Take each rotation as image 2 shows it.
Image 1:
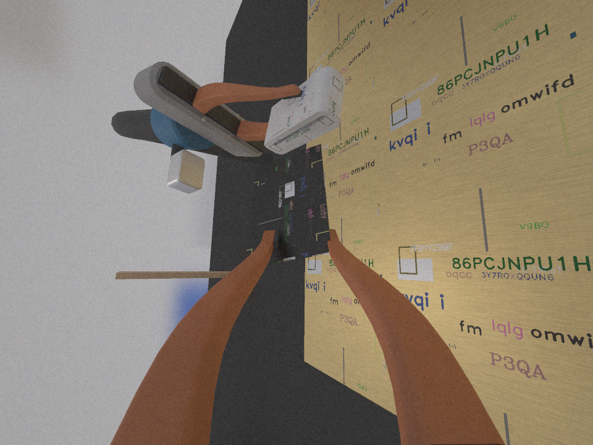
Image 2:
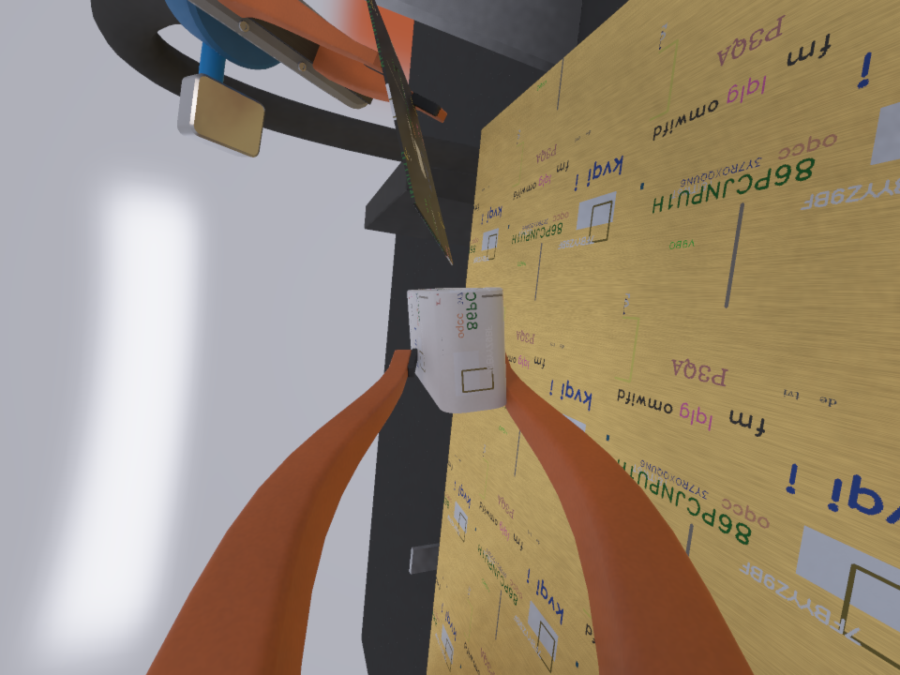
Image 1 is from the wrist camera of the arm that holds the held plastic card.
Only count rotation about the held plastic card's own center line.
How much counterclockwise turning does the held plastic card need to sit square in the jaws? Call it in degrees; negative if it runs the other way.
23.2
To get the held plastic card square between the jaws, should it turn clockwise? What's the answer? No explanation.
No
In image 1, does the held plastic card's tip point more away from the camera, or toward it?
Away
